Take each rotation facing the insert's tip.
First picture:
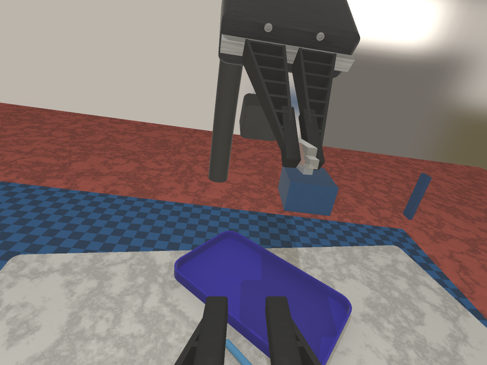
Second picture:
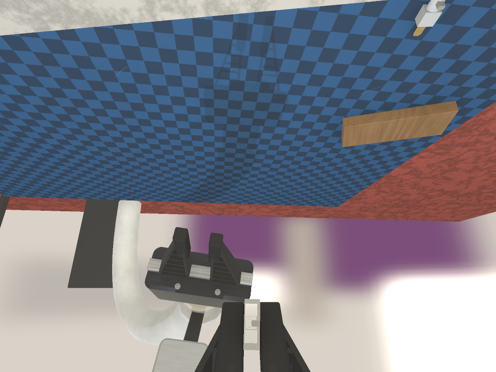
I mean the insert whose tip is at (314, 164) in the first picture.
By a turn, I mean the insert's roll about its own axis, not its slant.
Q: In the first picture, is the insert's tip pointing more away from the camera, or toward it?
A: Toward
